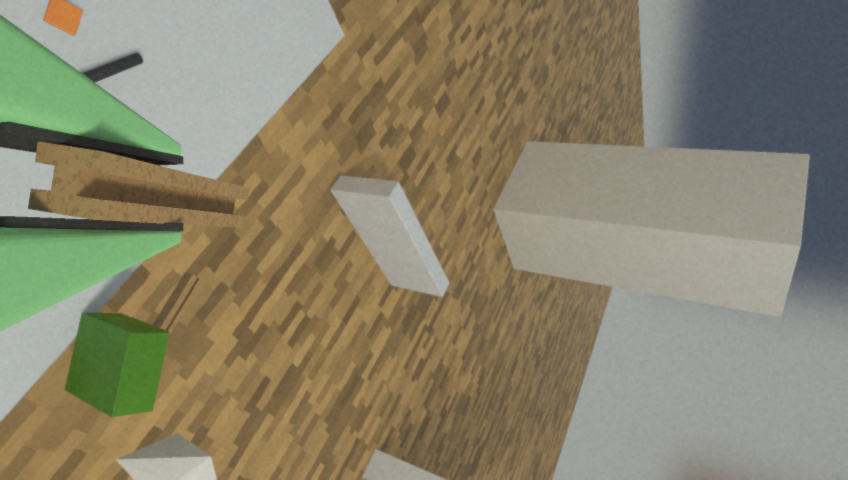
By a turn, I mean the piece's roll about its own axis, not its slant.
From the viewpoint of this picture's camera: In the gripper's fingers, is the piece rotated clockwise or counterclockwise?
Clockwise
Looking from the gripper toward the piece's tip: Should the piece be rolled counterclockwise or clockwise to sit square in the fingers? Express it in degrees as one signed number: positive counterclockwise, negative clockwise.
+9.1
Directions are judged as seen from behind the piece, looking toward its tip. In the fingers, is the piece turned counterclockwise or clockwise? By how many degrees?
Clockwise, 9.1 degrees
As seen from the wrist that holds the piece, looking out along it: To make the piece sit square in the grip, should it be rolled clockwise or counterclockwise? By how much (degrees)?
Counterclockwise, 9.1 degrees
